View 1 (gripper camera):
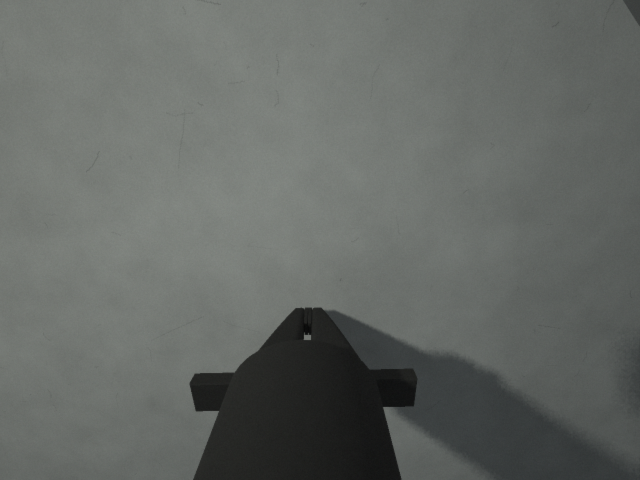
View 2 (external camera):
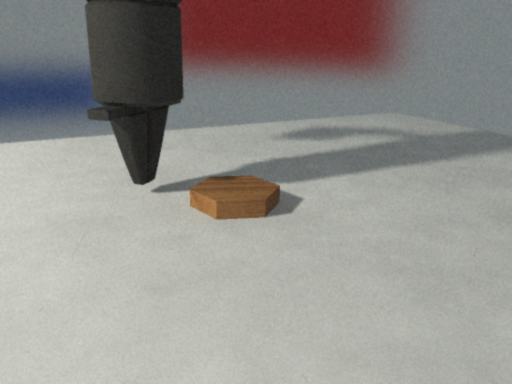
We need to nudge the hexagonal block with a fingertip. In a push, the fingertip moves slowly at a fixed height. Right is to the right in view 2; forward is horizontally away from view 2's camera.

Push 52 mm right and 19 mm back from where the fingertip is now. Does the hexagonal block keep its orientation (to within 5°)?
Yes
